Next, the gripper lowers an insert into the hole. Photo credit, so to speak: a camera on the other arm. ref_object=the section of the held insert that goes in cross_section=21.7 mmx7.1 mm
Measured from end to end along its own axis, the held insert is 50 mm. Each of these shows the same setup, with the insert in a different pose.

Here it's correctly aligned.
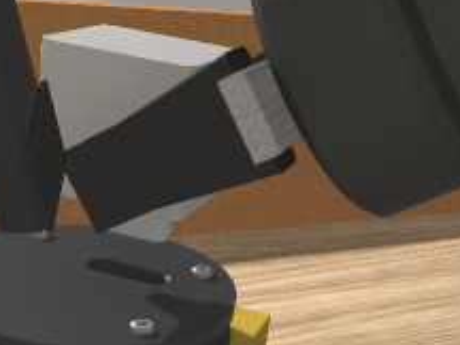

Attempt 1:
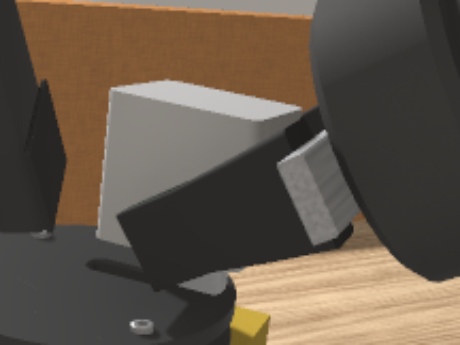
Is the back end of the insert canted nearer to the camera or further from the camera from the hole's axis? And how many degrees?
Further, 4 degrees
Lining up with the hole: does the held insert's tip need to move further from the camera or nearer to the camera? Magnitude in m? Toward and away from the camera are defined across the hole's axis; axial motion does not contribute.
Further, 0.007 m
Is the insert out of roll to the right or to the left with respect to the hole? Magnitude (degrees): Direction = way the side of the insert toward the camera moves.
Left, 4 degrees
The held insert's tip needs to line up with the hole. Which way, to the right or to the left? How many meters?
Left, 0.016 m
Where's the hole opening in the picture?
(127, 271)
